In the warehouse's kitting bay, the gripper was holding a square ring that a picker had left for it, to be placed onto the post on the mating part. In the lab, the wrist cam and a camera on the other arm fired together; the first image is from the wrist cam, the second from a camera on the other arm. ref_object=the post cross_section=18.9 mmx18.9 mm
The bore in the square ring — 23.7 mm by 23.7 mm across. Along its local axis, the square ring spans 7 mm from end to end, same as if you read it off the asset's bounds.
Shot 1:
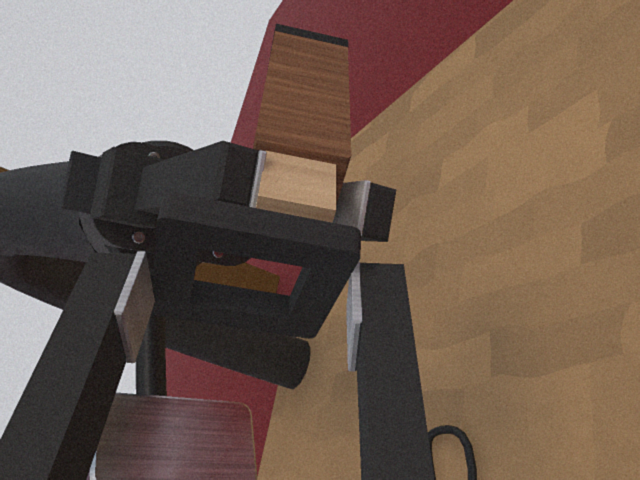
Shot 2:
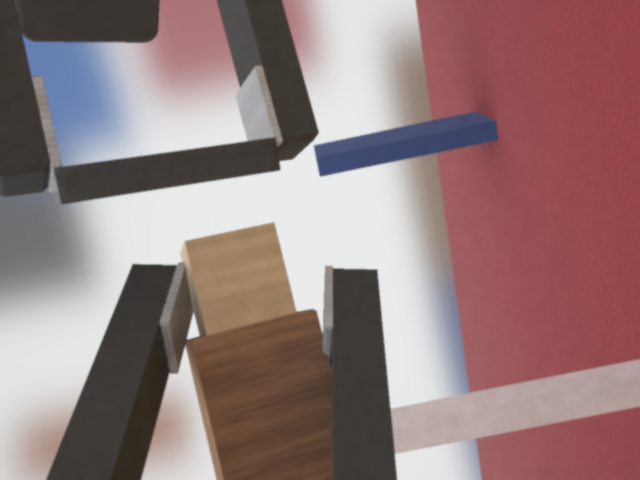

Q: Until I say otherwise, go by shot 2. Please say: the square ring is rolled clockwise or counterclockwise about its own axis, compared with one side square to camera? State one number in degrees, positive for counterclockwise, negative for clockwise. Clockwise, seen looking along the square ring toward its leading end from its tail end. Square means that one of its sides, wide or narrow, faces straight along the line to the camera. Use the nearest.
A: 2
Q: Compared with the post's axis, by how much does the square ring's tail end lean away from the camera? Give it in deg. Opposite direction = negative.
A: -13
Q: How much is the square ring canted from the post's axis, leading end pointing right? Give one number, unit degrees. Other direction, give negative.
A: -3
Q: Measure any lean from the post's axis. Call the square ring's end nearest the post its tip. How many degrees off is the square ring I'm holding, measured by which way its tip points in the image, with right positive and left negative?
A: -3°
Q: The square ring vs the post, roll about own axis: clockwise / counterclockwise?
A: clockwise
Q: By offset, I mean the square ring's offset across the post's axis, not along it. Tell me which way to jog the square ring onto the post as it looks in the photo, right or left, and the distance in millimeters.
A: Right, 8.6 millimeters
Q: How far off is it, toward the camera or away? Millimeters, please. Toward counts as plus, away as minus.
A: +0.7 mm
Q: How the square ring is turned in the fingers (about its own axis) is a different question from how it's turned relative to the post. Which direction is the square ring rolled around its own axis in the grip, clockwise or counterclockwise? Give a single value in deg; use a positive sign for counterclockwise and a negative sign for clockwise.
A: -13
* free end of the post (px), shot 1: [290, 232]
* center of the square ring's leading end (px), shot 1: [250, 262]
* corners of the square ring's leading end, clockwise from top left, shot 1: [163, 189], [363, 227], [315, 316], [156, 291]
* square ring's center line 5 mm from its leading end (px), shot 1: [247, 280]
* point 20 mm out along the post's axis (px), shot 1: [285, 290]
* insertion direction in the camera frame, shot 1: [0.02, -0.66, 0.75]
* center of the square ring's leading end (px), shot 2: [171, 187]
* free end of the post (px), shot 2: [225, 238]
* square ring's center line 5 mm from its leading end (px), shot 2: [167, 164]
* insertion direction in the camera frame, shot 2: [0.25, 0.97, -0.09]
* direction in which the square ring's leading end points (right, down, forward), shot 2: [0.15, 0.98, 0.12]
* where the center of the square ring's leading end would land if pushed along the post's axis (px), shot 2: [185, 246]
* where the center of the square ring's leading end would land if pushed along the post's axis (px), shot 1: [256, 225]
